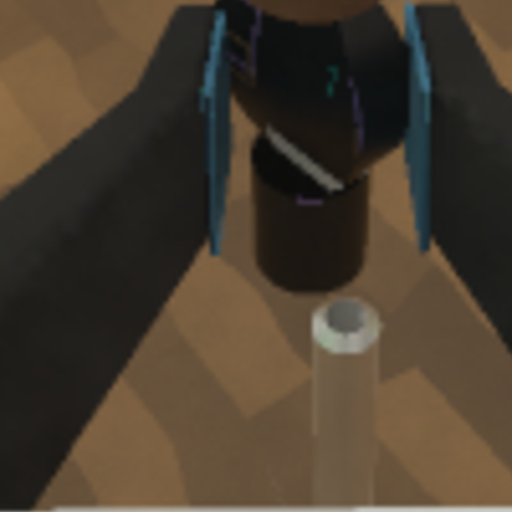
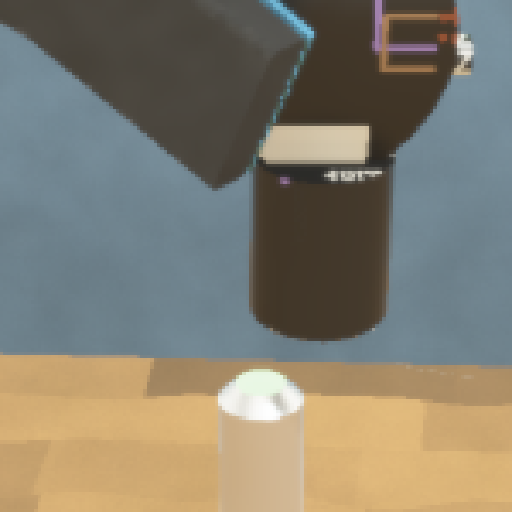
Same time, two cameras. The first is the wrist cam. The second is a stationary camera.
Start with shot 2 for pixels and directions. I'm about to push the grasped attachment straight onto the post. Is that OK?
Not yet. Swing the grasped attachment's rear end 3° away from the camera, pivoting on its lower end. Move the grasped attachment 6.4 mm left and 1.0 mm towards the camera. Then push it straight on.

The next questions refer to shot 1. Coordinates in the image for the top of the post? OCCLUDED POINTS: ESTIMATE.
x=345, y=316

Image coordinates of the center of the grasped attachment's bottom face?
x=310, y=251

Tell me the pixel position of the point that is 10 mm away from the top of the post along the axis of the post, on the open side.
x=346, y=274

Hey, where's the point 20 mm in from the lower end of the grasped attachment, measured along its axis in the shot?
x=311, y=150

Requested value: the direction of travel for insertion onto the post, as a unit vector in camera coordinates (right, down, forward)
[0.02, 0.69, 0.73]

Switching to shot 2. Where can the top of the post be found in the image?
x=260, y=382

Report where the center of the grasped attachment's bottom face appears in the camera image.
x=318, y=307

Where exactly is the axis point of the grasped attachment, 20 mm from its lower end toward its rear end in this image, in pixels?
x=323, y=145

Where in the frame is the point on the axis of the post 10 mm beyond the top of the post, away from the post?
x=260, y=304

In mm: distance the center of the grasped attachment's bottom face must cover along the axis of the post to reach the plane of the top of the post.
9.1 mm

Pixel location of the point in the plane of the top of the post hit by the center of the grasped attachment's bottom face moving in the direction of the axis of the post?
x=317, y=378

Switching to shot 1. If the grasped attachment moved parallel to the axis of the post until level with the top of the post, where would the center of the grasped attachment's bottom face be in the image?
x=311, y=290

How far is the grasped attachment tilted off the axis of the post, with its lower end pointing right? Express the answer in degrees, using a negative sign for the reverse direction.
-1
